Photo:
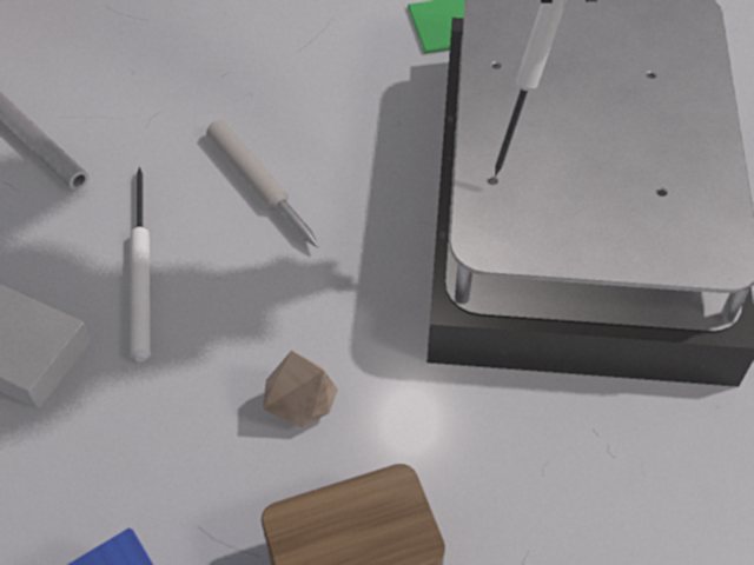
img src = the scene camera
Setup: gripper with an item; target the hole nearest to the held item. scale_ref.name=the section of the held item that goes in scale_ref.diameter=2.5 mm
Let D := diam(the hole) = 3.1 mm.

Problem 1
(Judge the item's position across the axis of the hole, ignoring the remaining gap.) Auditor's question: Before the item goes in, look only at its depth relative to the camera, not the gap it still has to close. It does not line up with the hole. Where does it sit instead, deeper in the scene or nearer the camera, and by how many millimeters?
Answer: Nearer the camera, 3.3 mm
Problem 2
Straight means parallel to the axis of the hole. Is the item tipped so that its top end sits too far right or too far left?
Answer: right
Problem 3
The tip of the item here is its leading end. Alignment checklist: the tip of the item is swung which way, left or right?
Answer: left
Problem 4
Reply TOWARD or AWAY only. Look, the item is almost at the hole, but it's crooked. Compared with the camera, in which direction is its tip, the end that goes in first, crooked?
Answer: TOWARD
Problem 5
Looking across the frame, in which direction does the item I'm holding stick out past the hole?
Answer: To the right.
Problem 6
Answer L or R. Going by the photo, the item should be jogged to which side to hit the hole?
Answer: L
